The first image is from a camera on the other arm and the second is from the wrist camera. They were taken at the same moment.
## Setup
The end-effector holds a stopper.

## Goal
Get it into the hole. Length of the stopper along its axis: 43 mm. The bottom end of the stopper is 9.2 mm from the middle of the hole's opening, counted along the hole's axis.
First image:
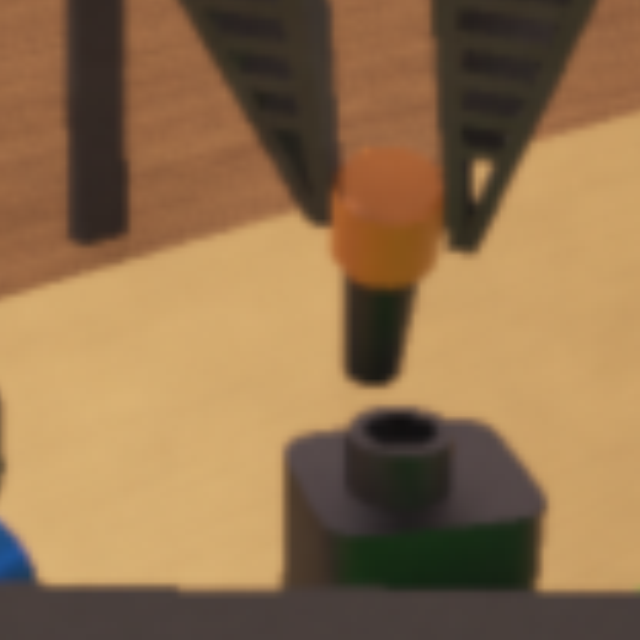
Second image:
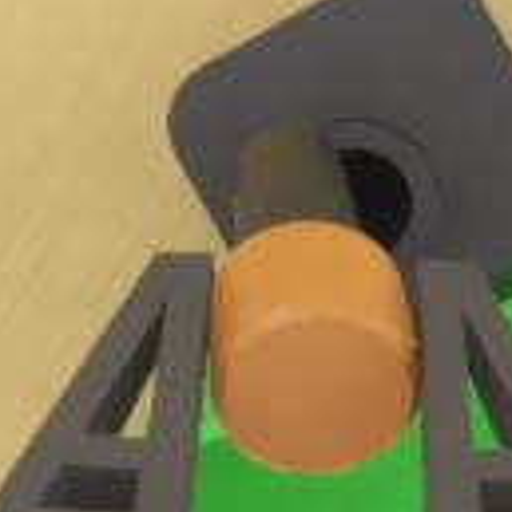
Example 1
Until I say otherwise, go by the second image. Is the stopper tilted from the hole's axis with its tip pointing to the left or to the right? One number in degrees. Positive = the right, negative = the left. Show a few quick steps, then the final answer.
Tip at (289, 168)
30 mm back along its center line: (307, 315)
If it were straight, that would be at (263, 194)
The difference has a component of 41.9 px to the right
At about 11.29 px/mm, that's 41.9 / 11.29 = 3.7 mm
Its back end leans asin(3.7 / 30) = 7° that way, so its tip points to the left
So: -7
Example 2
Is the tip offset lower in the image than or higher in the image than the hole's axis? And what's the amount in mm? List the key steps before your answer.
Tip at (289, 168), hole at (354, 205)
Gap along the axis ≈ 9.2 mm
Pushed straight in, it lands at (296, 162)
Its miss has a component of 42.3 px toward the top of the picture
Scale that way ≈ 8.9 px/mm
Offset = 42.3 / 8.9 = 4.8 mm
So: 4.8 mm higher
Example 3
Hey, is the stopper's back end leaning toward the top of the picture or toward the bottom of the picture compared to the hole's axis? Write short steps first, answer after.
Tip at (289, 168)
30 mm back along its center line: (307, 315)
If it were straight, that would be at (263, 194)
The difference has a component of 124.5 px toward the bottom of the picture
At about 11.05 px/mm, that's 124.5 / 11.05 = 11.3 mm
Its back end leans asin(11.3 / 30) = 22° that way, so its tip points toward the top of the picture
So: Down
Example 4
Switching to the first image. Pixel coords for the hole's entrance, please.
(400, 429)
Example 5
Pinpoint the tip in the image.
(371, 364)
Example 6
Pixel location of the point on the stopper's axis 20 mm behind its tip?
(380, 284)
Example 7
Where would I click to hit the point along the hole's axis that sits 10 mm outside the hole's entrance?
(403, 377)
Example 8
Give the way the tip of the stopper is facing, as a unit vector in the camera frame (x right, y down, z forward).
[-0.07, 0.67, 0.73]
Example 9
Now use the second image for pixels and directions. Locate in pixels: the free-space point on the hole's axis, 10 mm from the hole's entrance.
(350, 214)
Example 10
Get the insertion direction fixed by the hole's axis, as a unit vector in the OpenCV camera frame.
[0.01, 0.11, 0.99]
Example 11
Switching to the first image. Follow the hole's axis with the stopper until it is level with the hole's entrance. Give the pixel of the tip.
(369, 412)
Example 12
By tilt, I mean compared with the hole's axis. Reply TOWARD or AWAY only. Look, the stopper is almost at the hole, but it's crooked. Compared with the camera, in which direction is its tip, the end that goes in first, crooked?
AWAY
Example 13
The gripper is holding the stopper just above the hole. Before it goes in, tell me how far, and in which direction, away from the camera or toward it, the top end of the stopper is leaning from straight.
23 degrees, toward the camera
